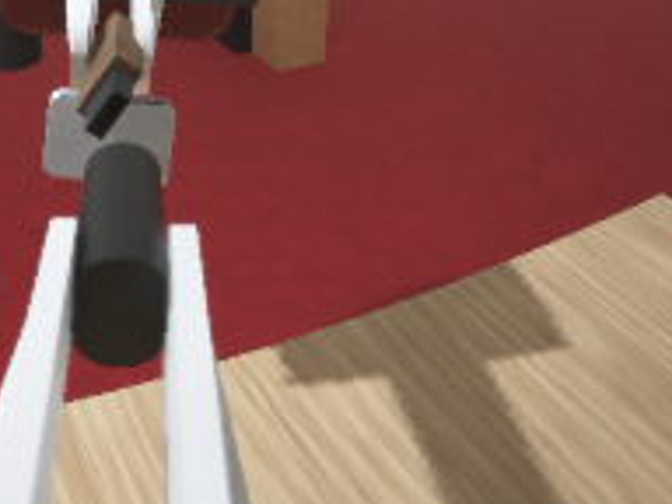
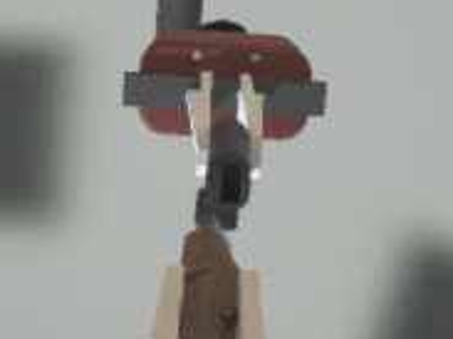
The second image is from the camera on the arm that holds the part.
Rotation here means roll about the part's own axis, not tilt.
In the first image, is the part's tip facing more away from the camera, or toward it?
toward
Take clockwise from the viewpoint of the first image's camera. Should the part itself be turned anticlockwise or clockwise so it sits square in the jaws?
anticlockwise
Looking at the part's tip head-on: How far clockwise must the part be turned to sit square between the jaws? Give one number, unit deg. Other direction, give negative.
-31
